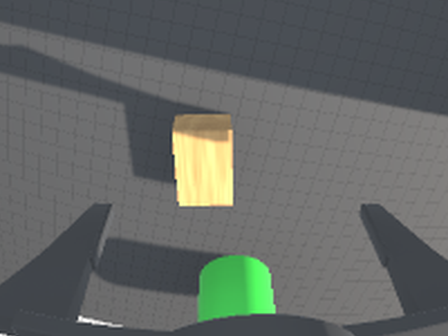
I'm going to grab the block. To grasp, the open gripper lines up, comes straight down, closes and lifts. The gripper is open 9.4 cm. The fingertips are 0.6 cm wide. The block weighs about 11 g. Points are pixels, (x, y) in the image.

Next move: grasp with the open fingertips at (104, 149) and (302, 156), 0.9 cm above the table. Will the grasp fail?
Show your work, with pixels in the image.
Way in: clear.
The fingers overlap it by 0.8 cm from their tips.
Width at the pads: 2.5 cm
Once gripped, the pads press on it head-on.
Weight: about 11 g
Center of mass: (204, 160), 0.4 cm horizontally from the middle of where it's gripped
The pads can hold that.
Answer: No
